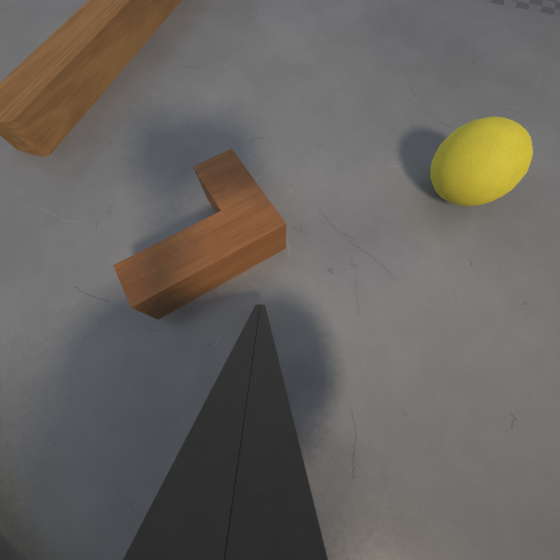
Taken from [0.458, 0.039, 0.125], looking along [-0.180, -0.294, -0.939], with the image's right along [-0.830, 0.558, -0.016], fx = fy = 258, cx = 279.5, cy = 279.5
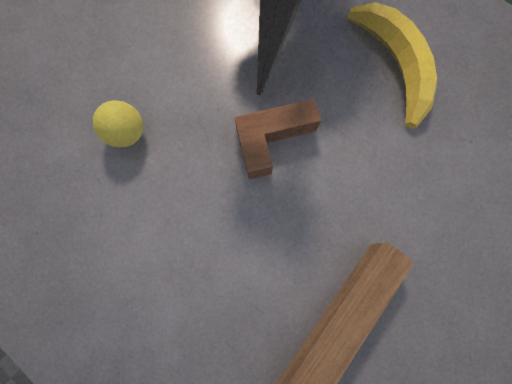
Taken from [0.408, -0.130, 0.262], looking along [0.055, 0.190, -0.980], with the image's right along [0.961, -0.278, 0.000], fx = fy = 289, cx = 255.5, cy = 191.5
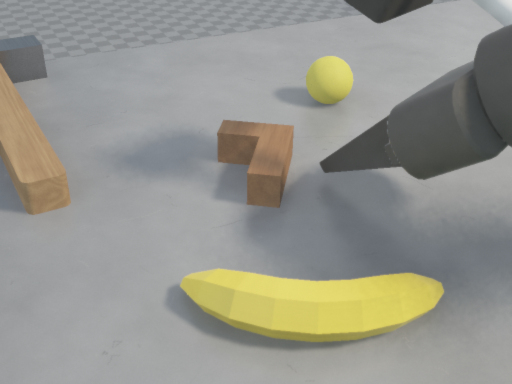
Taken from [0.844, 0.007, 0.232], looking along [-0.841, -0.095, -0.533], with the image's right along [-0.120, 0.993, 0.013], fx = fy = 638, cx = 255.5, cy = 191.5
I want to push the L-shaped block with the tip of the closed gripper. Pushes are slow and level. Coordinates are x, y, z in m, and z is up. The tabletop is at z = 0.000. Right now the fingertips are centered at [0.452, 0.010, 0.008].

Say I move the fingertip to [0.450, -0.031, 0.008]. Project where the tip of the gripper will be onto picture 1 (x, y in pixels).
[220, 243]

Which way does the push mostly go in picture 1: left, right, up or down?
up

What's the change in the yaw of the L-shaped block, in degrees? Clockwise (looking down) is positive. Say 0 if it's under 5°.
0
